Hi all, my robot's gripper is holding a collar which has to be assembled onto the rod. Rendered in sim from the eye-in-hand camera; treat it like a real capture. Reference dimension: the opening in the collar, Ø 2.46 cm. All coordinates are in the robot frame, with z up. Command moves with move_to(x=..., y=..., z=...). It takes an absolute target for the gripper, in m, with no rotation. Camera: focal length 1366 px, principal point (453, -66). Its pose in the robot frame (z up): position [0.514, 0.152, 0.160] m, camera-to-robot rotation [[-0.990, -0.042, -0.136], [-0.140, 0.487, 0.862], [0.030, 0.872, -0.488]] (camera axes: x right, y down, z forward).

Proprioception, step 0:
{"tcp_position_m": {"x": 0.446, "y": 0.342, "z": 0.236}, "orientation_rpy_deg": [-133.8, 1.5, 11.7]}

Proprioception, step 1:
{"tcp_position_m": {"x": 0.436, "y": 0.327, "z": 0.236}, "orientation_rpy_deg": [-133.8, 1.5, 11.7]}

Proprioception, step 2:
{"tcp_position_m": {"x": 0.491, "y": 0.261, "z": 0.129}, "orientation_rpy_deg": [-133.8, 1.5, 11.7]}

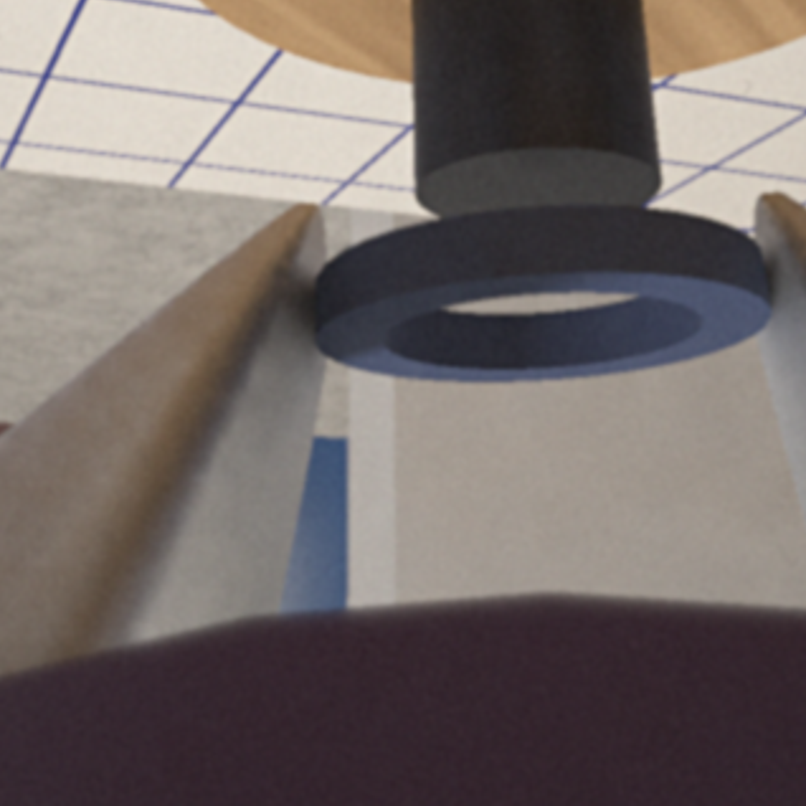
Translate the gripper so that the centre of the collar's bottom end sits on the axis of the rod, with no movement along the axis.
move_to(x=0.489, y=0.269, z=0.129)
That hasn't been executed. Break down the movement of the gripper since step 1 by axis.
{"x": 0.055, "y": -0.066, "z": -0.107}
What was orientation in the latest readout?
[-133.8, 1.5, 11.7]
